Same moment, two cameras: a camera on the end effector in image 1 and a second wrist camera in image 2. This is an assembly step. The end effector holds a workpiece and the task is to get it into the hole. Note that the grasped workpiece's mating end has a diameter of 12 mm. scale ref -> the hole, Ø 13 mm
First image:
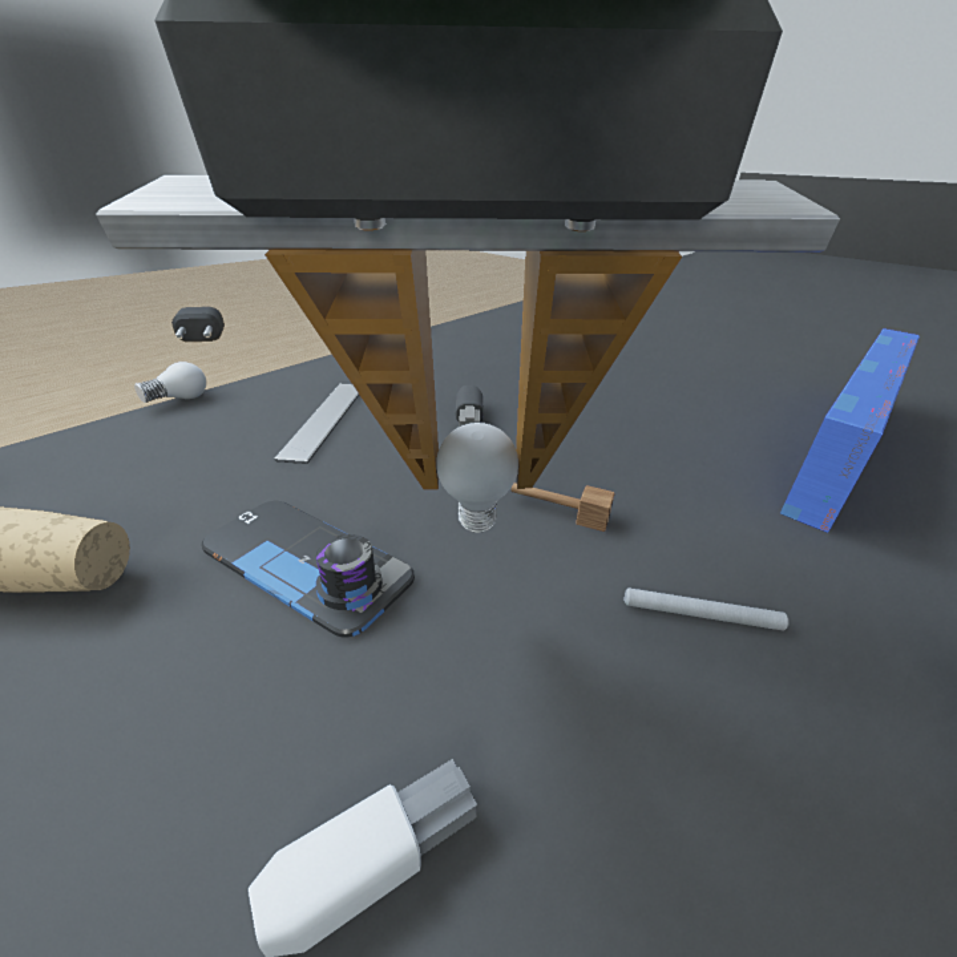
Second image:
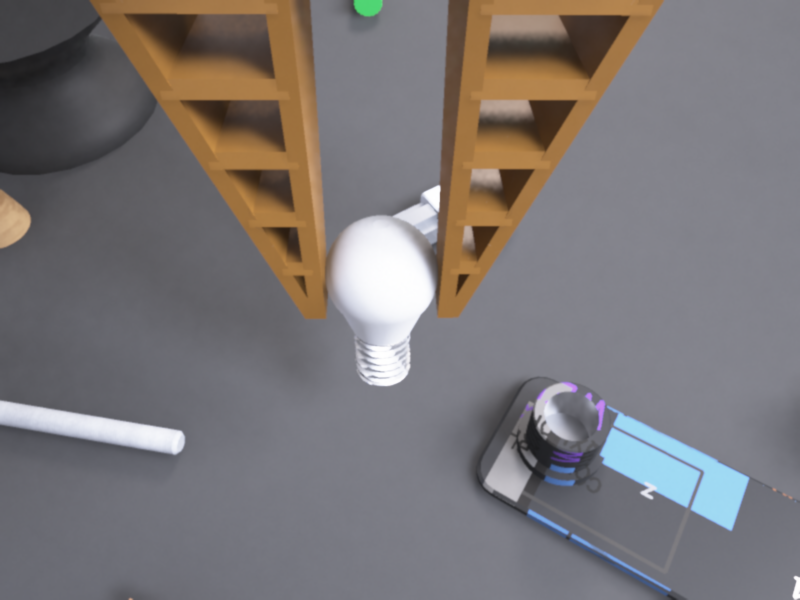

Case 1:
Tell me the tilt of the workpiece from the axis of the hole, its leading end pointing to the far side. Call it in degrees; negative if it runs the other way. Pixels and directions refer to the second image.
-17
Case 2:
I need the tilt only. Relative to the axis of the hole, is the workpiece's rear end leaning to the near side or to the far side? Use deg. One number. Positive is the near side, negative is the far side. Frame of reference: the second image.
-17
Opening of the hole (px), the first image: (344, 551)
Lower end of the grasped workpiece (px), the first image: (478, 517)
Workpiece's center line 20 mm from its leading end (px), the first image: (477, 477)
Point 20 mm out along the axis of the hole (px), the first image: (336, 503)
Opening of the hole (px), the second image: (572, 415)
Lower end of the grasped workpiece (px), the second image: (382, 368)
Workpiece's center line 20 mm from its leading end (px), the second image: (381, 296)
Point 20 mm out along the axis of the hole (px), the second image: (589, 374)
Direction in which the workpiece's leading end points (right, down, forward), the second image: [-0.01, 0.79, 0.61]
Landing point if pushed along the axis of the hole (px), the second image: (385, 406)
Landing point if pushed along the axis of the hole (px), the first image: (476, 561)
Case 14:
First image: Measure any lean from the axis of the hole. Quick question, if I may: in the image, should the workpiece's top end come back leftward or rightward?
It should come back 5° rightward.
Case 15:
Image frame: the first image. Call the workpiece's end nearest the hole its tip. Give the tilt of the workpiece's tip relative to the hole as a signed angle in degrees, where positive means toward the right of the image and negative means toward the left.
+5°
